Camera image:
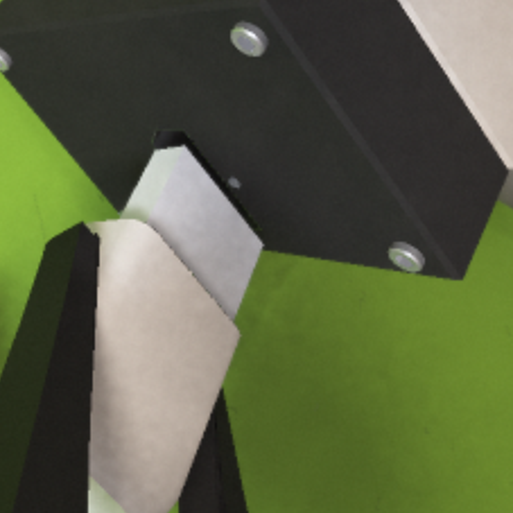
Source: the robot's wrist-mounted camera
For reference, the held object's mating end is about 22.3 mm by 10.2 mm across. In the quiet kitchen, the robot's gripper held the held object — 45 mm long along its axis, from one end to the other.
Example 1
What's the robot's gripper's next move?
Tilt the held object's tail end 7° to the left and 9° away from the viewer, pivoting on its leading end. Shift the held object 1.6 mm to the left and 2.5 mm away from the viewer. Then push it straight in.

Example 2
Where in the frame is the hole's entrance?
(200, 178)

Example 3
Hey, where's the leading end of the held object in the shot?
(200, 197)

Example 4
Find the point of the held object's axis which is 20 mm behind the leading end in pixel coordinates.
(149, 308)

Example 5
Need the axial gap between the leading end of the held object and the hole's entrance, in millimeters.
3.7 mm

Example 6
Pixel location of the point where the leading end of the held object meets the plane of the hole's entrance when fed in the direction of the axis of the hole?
(212, 179)
